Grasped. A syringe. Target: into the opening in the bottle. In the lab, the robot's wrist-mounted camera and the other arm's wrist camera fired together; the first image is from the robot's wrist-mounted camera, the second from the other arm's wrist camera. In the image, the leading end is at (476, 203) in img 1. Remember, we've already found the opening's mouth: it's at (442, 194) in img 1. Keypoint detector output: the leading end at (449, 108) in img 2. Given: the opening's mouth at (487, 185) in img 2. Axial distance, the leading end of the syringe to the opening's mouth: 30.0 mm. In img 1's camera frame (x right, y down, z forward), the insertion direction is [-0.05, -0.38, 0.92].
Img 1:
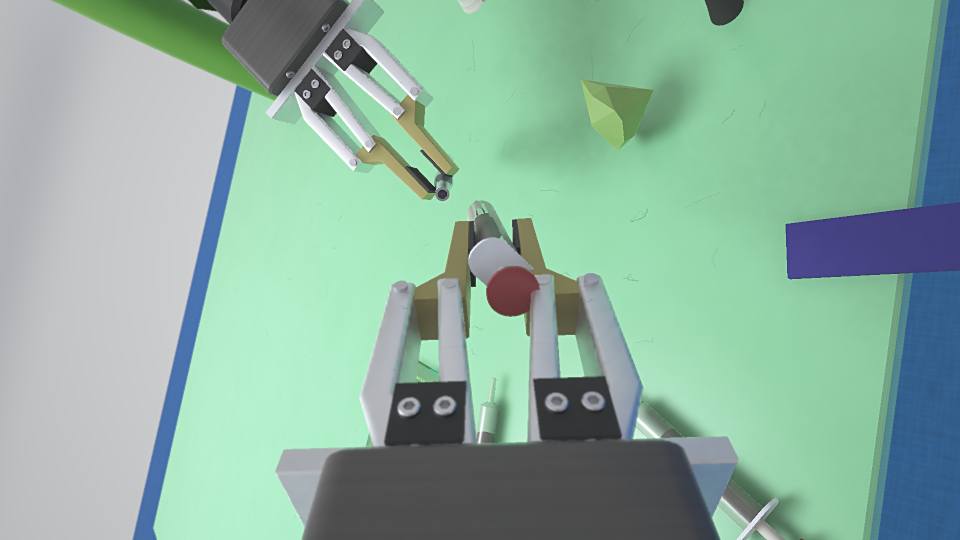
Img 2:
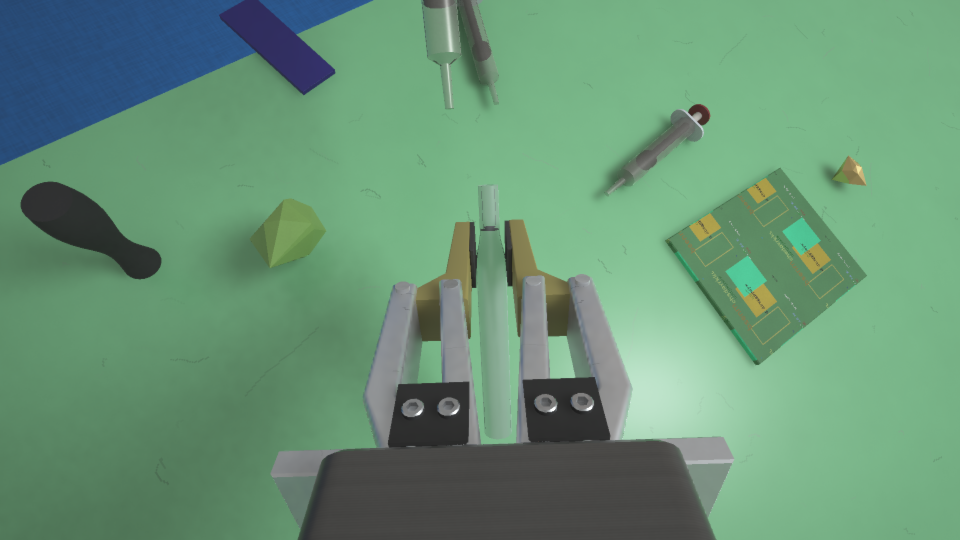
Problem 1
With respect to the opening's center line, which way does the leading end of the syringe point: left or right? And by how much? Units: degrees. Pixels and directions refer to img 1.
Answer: 4° left
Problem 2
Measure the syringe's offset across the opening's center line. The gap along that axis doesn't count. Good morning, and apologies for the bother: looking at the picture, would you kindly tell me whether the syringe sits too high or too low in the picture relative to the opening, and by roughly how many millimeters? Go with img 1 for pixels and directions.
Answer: Too high, by 2.0 mm
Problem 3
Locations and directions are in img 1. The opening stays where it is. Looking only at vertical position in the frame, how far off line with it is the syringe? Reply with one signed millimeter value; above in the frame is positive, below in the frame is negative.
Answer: +2.0 mm
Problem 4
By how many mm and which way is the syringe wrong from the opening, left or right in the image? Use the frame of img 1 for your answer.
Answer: 18.0 mm right
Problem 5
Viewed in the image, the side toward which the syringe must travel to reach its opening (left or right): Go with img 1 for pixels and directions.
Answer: Left
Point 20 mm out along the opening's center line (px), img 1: (441, 203)
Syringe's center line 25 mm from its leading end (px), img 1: (482, 217)
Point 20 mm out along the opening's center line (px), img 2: (485, 131)
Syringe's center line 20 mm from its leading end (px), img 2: (444, 55)
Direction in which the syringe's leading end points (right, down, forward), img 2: [0.09, 0.98, 0.20]
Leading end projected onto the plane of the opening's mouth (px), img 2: (454, 184)
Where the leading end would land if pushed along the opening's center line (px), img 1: (474, 190)
